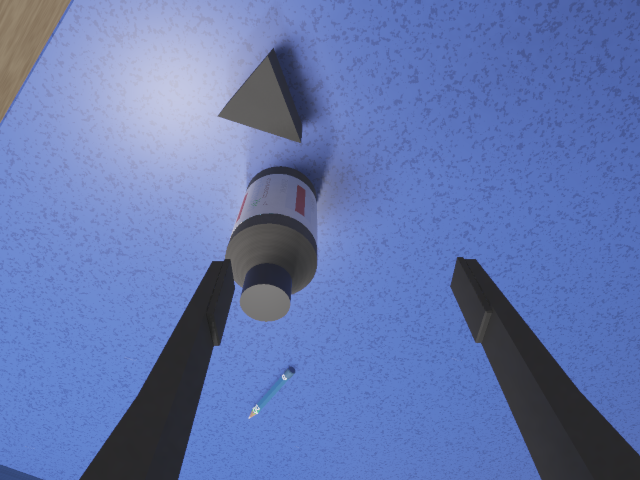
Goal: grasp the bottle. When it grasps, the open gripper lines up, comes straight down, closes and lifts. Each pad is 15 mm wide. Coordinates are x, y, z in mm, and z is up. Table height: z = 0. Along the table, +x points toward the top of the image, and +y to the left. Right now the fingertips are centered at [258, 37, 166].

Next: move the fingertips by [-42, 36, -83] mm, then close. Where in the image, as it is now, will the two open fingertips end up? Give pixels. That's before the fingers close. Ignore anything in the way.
[207, 243] and [343, 242]

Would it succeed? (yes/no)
yes
